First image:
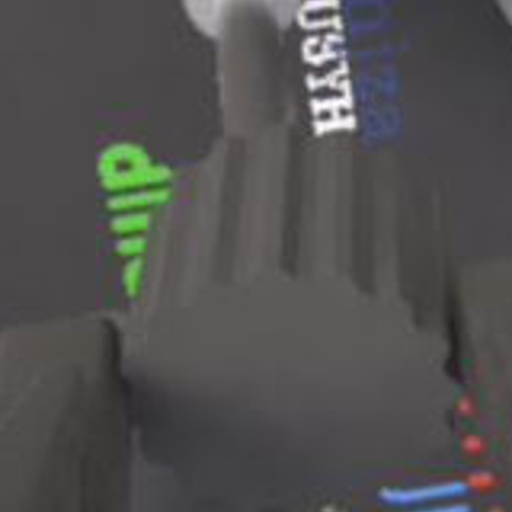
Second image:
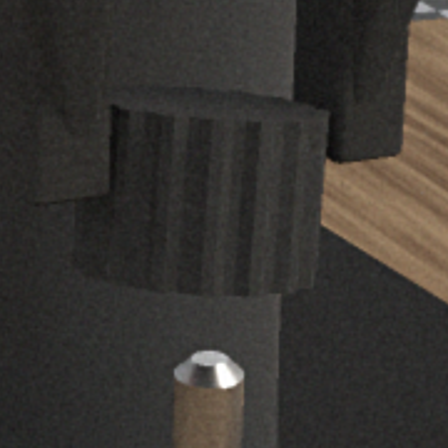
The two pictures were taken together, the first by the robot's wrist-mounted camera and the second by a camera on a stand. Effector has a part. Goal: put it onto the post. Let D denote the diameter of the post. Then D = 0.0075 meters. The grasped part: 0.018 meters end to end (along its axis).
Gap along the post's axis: 10.1 mm
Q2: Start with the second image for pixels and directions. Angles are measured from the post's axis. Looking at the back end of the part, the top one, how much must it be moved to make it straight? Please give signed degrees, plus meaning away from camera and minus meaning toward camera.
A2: -11°
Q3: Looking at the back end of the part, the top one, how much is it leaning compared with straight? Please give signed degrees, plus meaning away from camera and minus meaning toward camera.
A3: +11°
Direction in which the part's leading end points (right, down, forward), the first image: [0.00, -0.58, 0.81]
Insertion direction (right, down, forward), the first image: [-0.11, -0.44, 0.89]
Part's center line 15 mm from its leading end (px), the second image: (204, 133)
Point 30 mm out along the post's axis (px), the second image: (218, 96)
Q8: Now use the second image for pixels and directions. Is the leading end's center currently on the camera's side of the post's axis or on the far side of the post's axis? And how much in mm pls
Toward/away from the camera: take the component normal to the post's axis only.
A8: Camera's side, 0.2 mm
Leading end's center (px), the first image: (297, 249)
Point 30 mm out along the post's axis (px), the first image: (294, 376)
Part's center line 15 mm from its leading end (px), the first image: (291, 371)
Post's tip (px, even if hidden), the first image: (269, 191)
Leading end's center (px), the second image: (195, 272)
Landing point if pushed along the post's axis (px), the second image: (192, 358)
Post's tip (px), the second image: (209, 358)
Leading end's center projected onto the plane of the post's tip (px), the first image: (289, 196)
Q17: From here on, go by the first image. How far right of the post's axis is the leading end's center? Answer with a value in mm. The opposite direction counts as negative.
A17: +1.7
